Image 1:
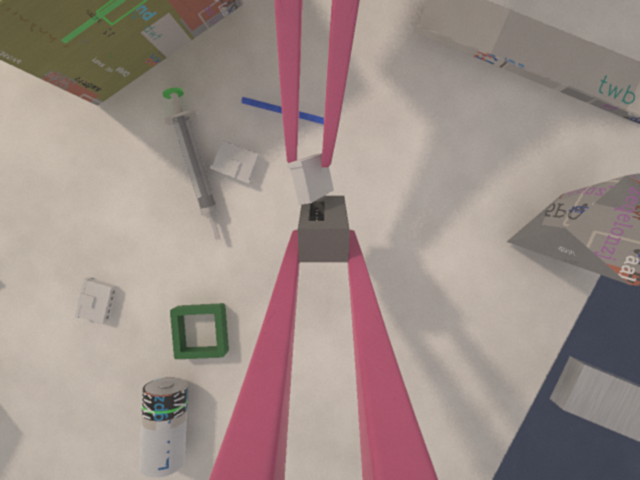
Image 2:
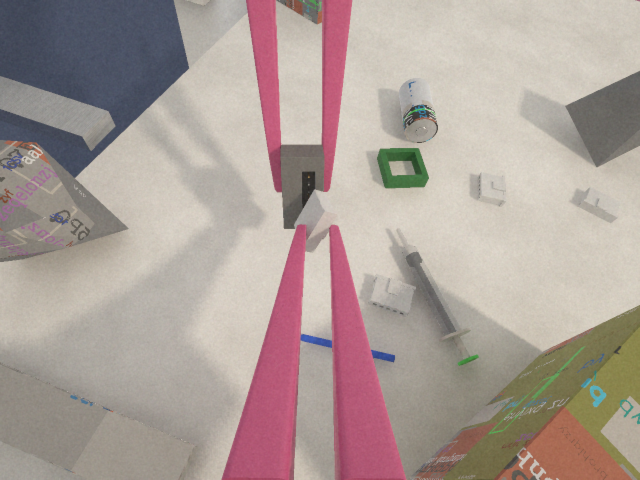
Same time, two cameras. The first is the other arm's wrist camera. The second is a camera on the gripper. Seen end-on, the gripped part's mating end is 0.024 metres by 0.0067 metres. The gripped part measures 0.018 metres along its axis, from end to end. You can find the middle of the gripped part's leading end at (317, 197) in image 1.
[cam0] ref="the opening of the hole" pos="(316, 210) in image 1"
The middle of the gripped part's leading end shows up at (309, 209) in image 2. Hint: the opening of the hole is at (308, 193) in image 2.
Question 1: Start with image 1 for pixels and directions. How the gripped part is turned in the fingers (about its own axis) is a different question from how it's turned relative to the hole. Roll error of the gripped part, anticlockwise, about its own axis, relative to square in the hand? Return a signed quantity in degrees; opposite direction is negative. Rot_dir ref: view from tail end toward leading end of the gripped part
-28
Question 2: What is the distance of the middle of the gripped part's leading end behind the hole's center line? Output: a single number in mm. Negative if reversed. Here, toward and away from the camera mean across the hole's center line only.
+7
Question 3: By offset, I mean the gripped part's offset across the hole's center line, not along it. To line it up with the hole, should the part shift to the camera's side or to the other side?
the camera's side
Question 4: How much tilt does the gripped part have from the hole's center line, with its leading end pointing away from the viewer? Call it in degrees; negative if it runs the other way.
-9
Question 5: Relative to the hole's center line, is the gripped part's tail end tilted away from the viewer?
yes
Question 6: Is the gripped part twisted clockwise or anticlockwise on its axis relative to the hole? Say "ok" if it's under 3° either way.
clockwise
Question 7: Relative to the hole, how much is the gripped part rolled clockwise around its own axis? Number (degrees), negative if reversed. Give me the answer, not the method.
+26
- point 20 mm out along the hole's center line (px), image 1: (316, 167)
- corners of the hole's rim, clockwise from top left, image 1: (310, 201), (324, 201), (324, 220), (308, 220)
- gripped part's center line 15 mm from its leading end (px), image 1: (310, 165)
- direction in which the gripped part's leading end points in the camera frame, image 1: [0.21, 0.93, 0.29]
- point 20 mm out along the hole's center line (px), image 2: (310, 214)
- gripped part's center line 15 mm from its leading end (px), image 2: (316, 228)
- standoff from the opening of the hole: 4 mm
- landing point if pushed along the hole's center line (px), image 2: (308, 205)
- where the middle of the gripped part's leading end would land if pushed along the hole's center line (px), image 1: (317, 205)
